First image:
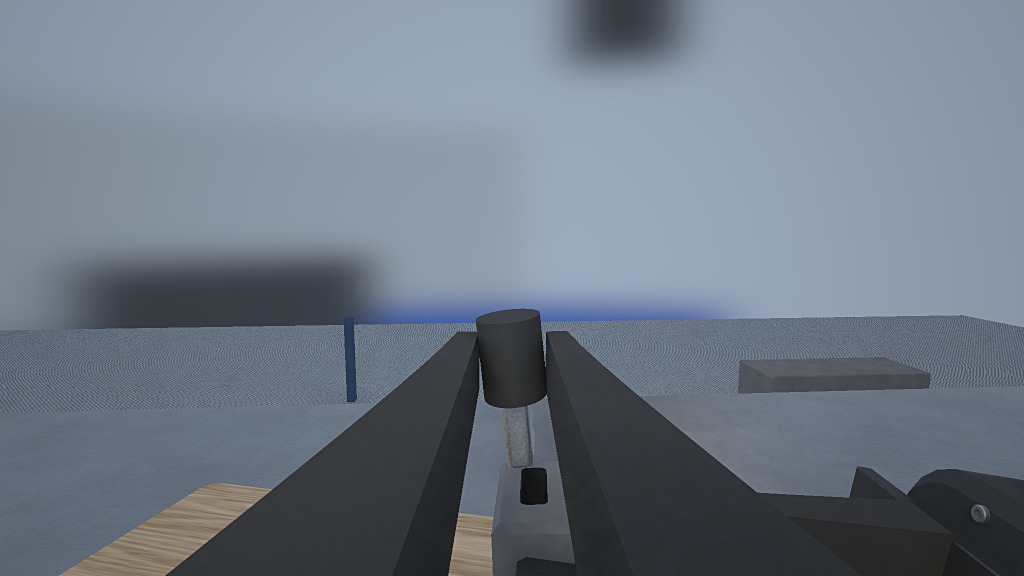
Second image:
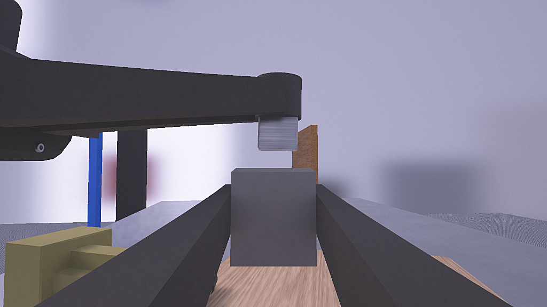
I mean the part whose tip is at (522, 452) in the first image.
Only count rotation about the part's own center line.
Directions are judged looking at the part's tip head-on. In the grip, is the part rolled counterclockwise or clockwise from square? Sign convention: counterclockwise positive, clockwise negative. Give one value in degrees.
3.3
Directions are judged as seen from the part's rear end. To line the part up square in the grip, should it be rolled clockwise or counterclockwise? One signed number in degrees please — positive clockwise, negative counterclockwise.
-3.3
